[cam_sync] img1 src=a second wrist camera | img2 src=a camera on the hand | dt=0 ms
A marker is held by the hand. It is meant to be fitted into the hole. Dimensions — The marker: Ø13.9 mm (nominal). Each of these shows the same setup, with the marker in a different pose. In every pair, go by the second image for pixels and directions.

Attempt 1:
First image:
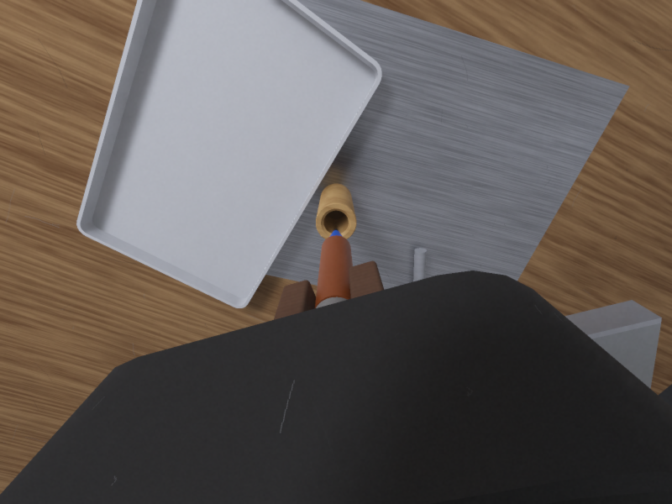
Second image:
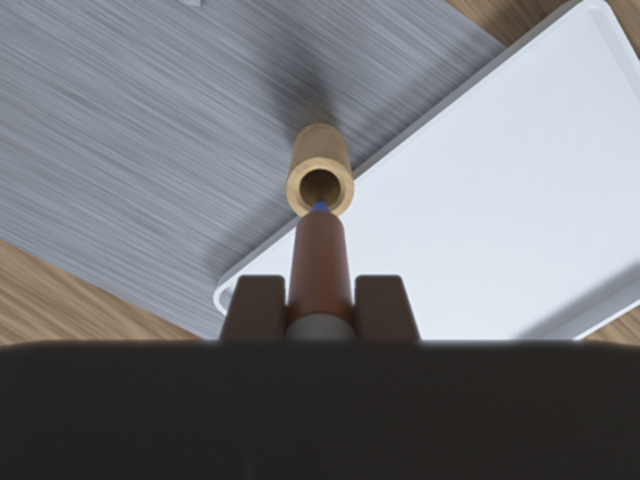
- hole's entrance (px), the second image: (319, 190)
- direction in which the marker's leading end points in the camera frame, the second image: [0.00, -0.41, 0.91]

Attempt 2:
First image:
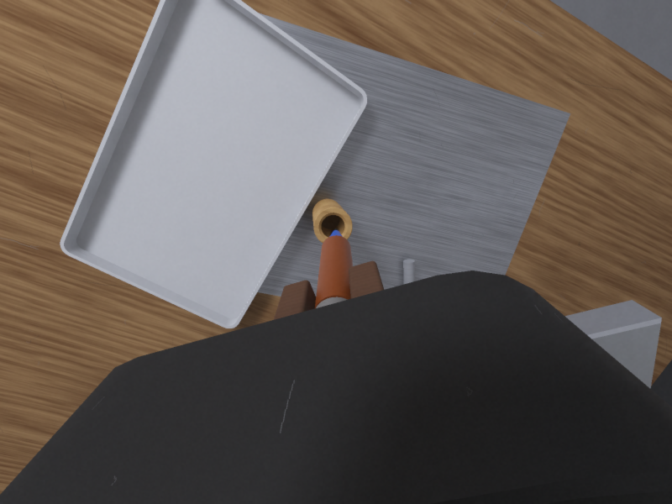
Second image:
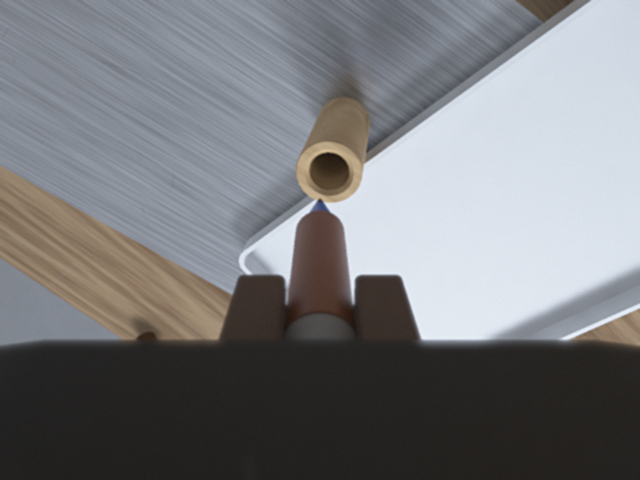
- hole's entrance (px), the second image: (328, 173)
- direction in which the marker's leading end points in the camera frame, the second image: [0.00, -0.41, 0.91]

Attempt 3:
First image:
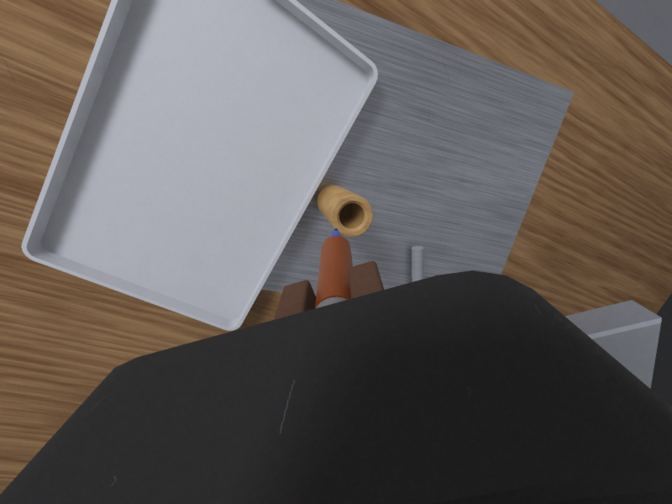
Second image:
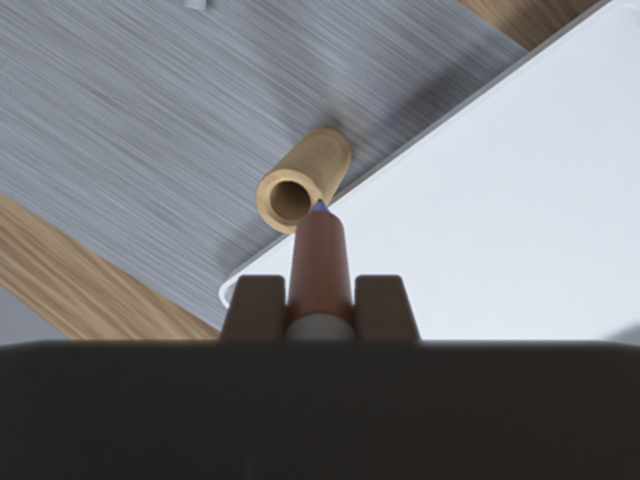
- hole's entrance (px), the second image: (288, 202)
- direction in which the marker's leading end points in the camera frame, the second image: [0.00, -0.41, 0.91]

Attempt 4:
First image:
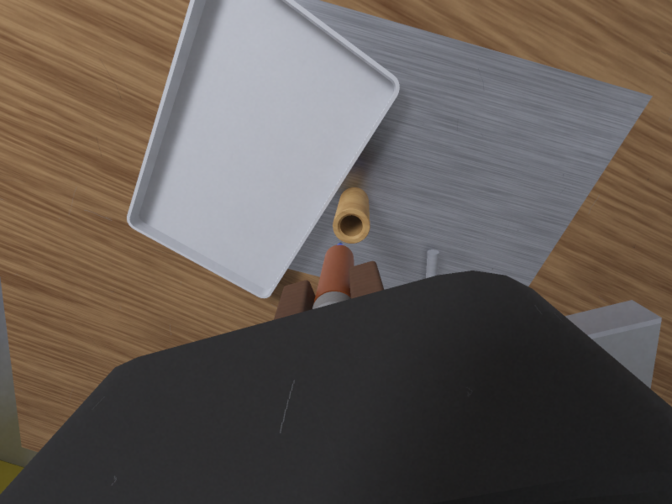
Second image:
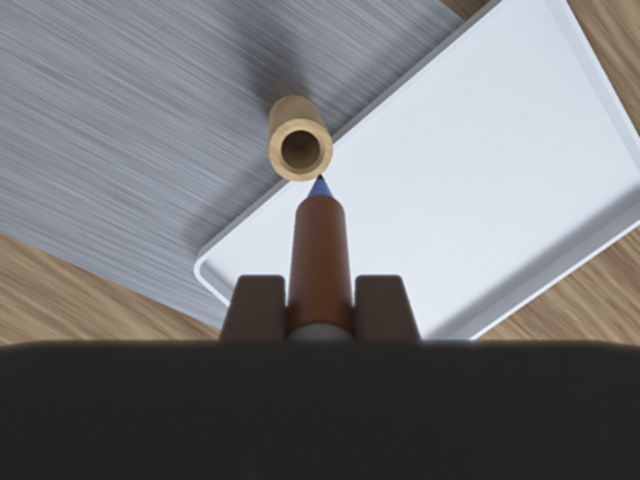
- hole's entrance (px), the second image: (300, 150)
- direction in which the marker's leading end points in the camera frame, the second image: [0.00, -0.52, 0.85]

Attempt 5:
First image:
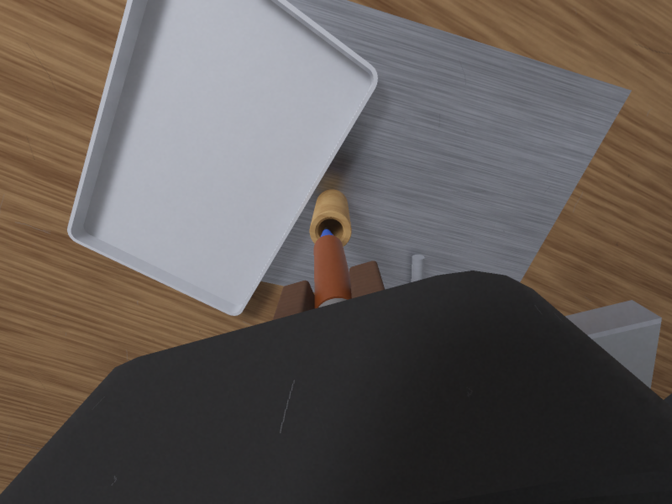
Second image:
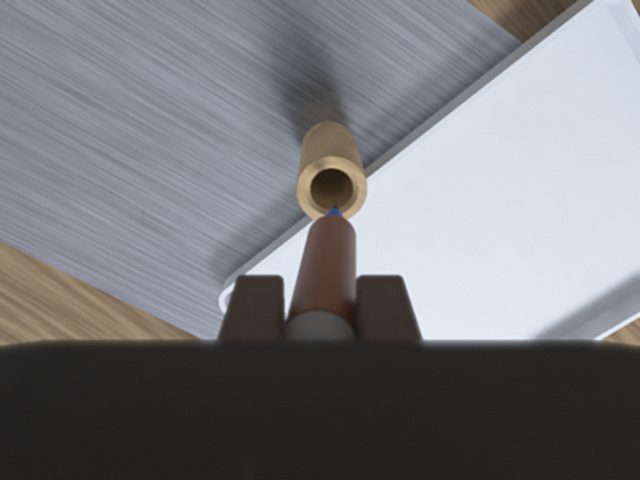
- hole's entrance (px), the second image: (331, 190)
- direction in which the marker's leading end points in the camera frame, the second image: [0.07, -0.37, 0.92]

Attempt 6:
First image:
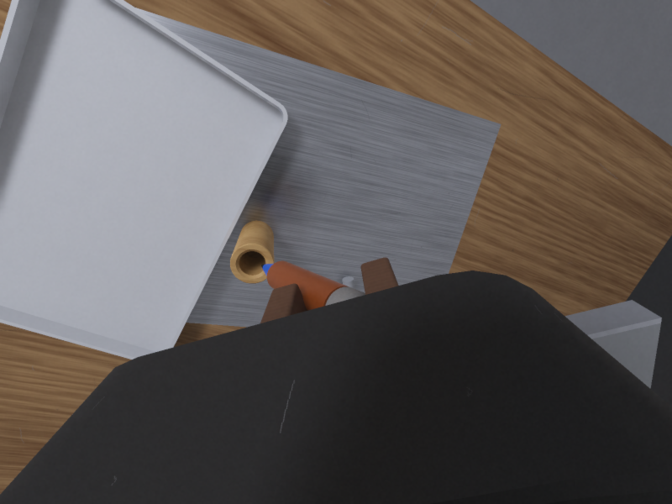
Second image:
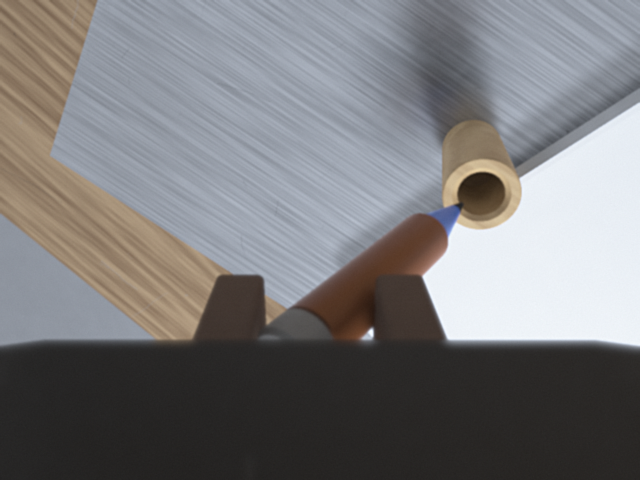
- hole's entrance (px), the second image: (481, 195)
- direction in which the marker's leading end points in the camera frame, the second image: [0.58, -0.38, 0.73]
